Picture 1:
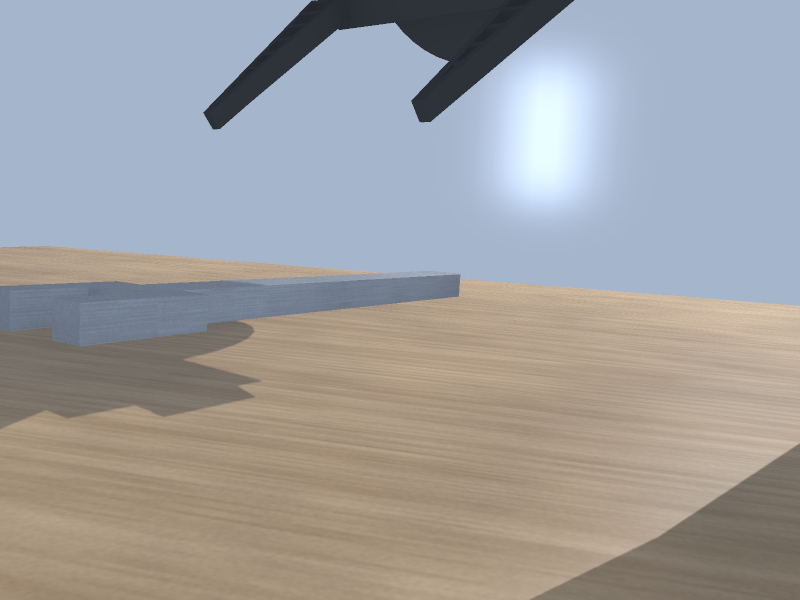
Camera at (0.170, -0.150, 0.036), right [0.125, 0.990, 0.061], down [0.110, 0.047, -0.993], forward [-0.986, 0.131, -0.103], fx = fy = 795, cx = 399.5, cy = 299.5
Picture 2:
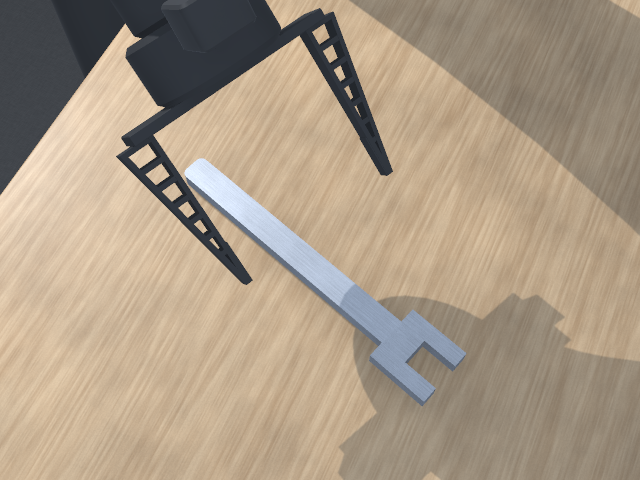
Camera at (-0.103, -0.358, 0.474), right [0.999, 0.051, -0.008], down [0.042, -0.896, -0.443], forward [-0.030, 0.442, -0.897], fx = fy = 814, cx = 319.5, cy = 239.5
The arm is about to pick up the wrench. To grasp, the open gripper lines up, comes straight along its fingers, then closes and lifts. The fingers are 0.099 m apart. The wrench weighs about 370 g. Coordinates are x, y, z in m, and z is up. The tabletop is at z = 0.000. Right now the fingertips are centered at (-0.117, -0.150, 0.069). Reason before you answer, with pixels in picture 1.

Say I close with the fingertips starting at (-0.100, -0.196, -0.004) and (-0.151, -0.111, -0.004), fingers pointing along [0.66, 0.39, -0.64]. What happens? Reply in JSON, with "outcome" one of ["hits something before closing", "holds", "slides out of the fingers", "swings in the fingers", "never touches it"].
Open fingertips: (153, 322) and (390, 314)
Their height above the table: -0.004 m
Way in: a finger hits the wrench at (370, 274).
Answer: {"outcome": "hits something before closing"}
